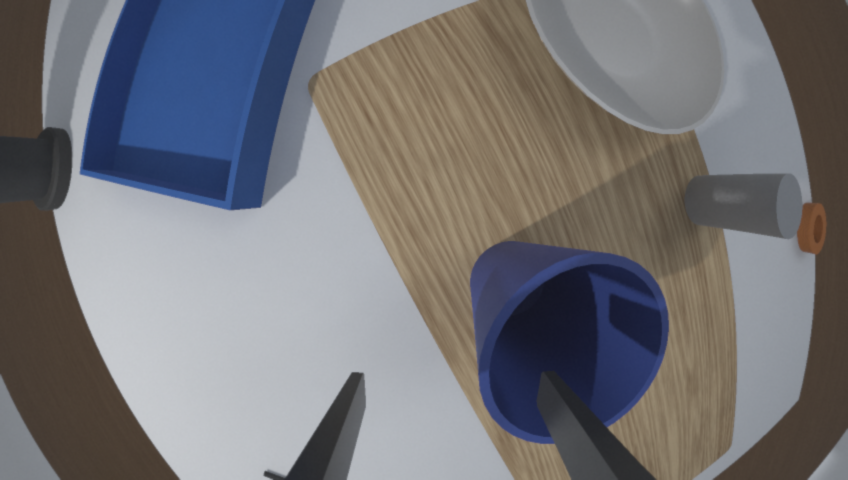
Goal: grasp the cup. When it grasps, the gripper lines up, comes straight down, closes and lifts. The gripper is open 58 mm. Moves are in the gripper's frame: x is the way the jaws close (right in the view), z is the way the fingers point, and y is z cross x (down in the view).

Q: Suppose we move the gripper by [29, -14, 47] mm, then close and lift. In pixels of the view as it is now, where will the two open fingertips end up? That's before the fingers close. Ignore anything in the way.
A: [446, 306] and [569, 304]

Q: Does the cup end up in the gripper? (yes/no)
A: yes
